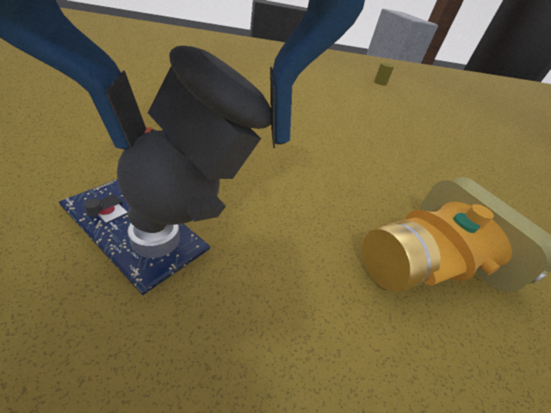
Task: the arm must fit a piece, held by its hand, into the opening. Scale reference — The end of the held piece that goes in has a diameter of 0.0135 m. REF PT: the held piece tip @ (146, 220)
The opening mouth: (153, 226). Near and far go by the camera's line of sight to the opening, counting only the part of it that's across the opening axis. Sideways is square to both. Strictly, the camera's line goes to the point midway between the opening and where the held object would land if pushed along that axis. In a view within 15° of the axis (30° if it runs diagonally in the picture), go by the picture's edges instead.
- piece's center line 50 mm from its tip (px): (218, 100)
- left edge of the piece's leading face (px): (127, 216)
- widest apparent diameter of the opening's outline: 41 px
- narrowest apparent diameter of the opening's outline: 27 px
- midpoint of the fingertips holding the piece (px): (207, 138)
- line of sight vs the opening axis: 45°
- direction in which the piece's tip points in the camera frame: [-0.59, 0.72, 0.37]
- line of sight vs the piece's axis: 52°
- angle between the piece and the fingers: 40°
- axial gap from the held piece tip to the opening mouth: 10 mm
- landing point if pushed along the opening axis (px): (150, 238)
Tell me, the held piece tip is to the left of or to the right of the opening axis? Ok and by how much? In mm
left, 2 mm
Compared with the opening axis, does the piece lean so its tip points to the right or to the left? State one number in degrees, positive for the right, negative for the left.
-30
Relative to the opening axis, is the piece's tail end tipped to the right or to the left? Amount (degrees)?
right, 30°
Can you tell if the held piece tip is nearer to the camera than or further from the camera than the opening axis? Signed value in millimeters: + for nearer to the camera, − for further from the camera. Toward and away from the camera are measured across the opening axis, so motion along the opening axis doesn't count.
6
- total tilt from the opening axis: 30°
